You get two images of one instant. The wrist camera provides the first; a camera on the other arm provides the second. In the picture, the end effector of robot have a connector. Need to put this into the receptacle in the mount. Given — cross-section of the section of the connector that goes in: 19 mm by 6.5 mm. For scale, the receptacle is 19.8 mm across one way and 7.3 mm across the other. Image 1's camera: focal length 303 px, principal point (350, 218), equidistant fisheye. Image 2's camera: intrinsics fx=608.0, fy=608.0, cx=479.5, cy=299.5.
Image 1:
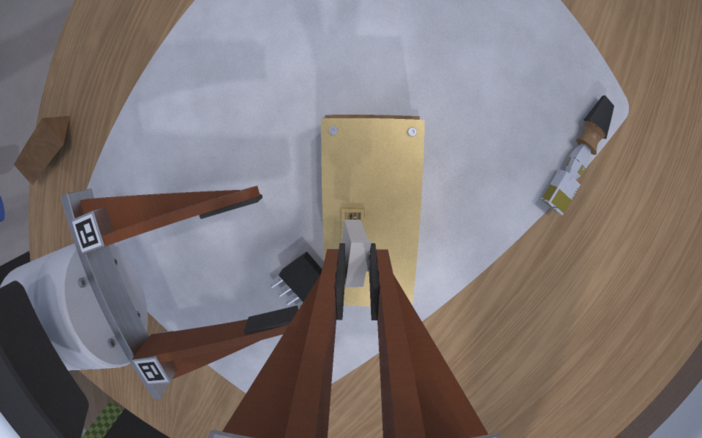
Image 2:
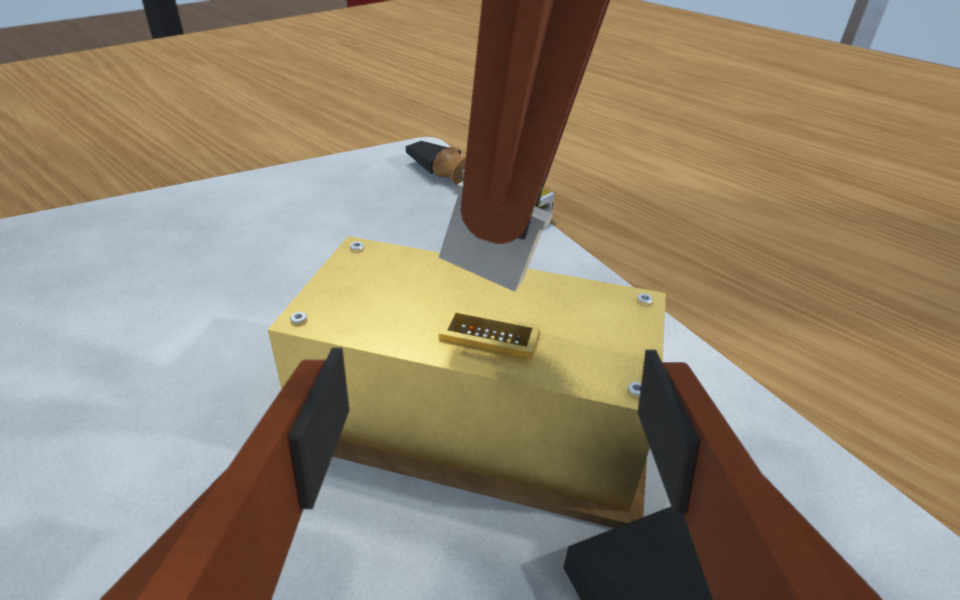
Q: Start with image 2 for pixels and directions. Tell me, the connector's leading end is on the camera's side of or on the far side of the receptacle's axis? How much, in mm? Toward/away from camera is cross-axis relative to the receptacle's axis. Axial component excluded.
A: 0 mm
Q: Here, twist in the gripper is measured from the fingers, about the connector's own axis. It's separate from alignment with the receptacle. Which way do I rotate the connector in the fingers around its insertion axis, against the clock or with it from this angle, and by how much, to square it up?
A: Against the clock, 7°
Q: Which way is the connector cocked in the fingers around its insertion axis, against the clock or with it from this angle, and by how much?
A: With the clock, 7°
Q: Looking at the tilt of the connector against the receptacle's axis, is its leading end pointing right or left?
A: left
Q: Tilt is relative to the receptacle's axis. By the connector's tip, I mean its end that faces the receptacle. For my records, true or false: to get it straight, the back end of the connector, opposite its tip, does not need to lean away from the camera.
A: True
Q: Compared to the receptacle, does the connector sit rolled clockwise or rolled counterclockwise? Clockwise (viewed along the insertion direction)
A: clockwise
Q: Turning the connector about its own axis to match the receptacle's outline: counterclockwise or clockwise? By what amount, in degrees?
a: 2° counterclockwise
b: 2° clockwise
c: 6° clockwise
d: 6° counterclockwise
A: d
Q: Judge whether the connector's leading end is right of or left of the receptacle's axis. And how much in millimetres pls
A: 3 mm left
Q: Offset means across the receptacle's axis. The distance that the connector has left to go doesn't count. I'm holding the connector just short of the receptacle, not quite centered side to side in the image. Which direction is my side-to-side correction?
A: Rightward.
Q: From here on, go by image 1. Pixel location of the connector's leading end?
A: (349, 239)
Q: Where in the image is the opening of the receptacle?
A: (352, 232)
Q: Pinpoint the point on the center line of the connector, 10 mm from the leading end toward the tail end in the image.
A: (354, 253)
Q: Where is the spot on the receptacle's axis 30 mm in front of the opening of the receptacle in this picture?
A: (347, 259)
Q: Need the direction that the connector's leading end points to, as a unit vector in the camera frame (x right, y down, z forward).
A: [-0.16, -0.49, 0.86]
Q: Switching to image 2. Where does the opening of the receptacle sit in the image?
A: (490, 329)
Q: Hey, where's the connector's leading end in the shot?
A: (480, 270)
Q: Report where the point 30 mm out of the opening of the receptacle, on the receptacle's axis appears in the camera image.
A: (496, 221)
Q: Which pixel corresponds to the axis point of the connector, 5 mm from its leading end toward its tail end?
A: (487, 251)
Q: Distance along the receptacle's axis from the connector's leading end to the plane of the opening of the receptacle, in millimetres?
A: 17 mm
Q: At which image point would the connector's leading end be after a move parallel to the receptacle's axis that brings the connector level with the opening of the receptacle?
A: (478, 327)
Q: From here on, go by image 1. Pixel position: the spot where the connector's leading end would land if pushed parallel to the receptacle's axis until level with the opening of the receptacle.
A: (352, 226)
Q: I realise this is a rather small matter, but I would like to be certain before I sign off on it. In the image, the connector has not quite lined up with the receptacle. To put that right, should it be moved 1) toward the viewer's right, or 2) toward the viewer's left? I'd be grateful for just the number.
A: 1
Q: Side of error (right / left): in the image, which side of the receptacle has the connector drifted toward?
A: Left
